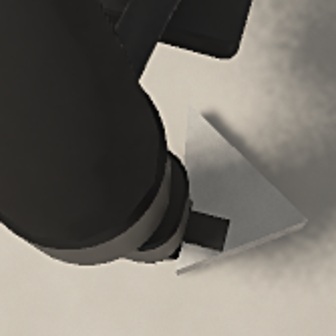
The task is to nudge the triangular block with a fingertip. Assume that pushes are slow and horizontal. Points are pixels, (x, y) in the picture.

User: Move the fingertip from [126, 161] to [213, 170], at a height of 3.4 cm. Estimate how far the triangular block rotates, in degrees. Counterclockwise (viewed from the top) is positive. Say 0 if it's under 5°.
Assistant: -21
